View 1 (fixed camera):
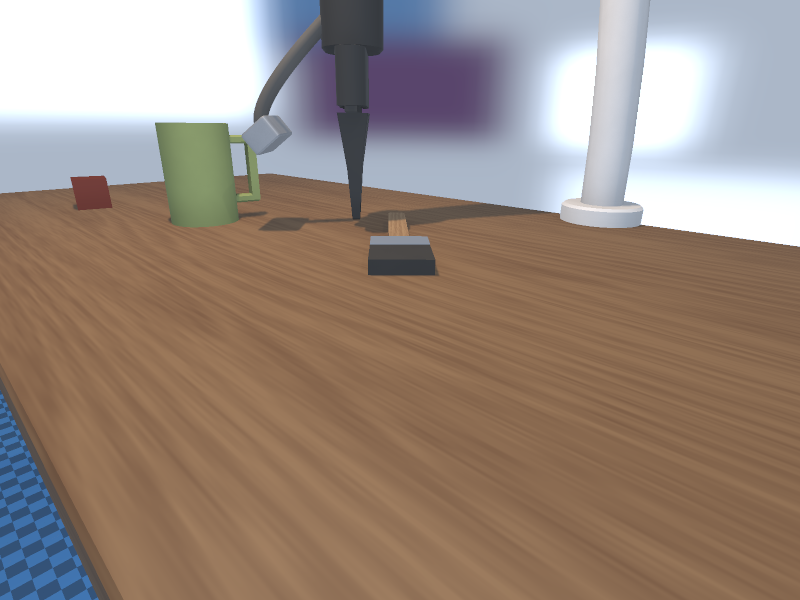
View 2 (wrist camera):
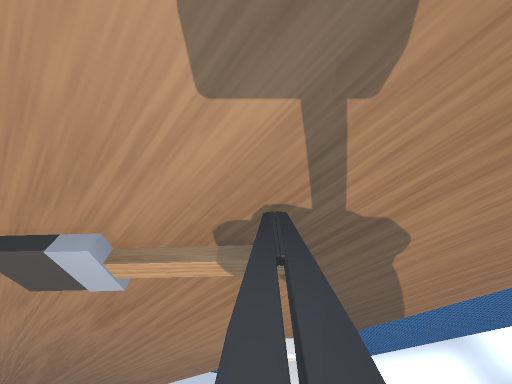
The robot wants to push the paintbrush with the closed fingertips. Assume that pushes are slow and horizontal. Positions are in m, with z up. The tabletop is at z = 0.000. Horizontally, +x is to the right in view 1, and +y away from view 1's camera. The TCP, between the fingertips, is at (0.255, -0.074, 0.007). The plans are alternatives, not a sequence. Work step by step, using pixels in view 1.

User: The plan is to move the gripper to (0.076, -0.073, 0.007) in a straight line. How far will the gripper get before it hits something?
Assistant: Path of the gripper's tip: (356, 218) to (194, 216)
Height above the table: 0.007 m to 0.007 m
After 0.033 m, the body of the gripper hits the mug at (225, 135).
Answer: About 0.033 m

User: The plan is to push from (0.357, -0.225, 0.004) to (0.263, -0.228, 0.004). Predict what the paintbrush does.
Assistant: Center of mass: (398, 242)
Path: (469, 259) to (349, 259)
Looking along the push, its line passes 0.048 m left of the center of mass.
Pushing on the left turns it clockwise.
Answer: It slides, and turns clockwise by about 35° (seen from above).

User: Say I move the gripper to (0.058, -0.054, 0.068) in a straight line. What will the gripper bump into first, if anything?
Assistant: Path of the gripper's tip: (356, 218) to (176, 157)
Height above the table: 0.007 m to 0.068 m
After 0.034 m, the body of the gripper hits the mug at (224, 124).
Answer: The mug

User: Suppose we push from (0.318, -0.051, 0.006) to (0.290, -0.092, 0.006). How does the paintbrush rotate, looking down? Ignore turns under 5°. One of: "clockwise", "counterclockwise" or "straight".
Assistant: Center of mass: (398, 242)
Path: (413, 216) to (388, 223)
Looking along the push, its line passes 0.058 m right of the center of mass.
Pushing on the right turns it counterclockwise.
Answer: counterclockwise

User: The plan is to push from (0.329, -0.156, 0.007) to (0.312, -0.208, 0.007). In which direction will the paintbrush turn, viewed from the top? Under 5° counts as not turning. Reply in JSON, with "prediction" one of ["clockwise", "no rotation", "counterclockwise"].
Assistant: Center of mass: (398, 242)
Path: (428, 236) to (411, 251)
Looking along the push, its line passes 0.019 m left of the center of mass.
Pushing on the left turns it clockwise.
Answer: {"prediction": "clockwise"}
